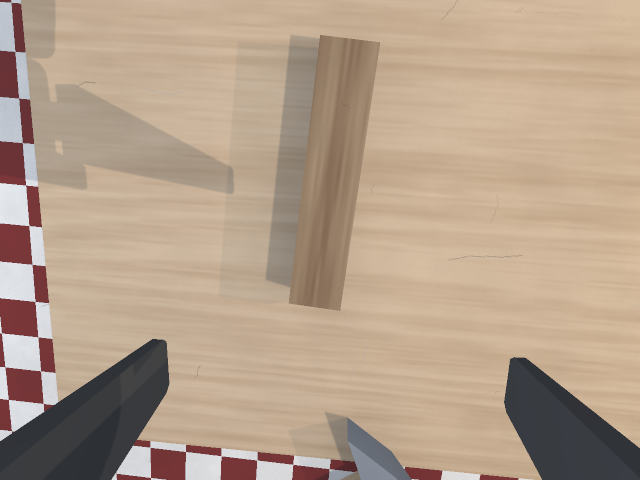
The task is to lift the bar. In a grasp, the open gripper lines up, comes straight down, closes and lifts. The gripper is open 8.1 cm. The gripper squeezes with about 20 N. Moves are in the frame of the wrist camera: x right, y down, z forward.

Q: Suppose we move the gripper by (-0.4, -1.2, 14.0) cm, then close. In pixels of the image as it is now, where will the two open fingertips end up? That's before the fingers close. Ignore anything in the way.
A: (251, 269) and (387, 274)

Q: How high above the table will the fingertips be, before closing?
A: 0.6 cm

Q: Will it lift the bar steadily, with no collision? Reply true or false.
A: true
